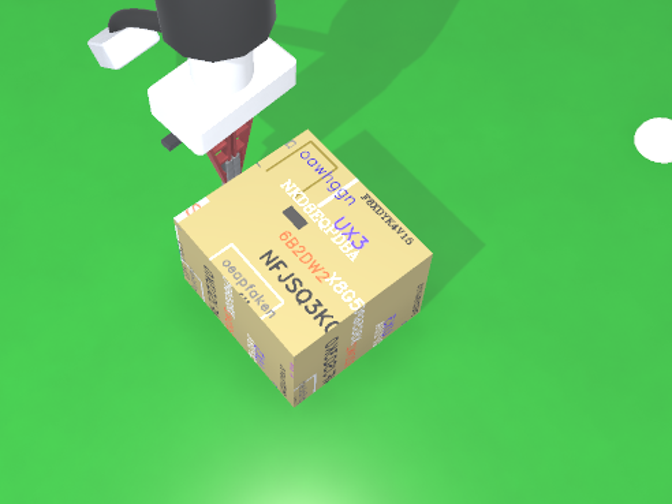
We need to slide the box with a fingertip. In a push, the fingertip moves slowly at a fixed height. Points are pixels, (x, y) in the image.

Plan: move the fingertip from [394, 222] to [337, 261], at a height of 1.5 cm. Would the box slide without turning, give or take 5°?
Yes.
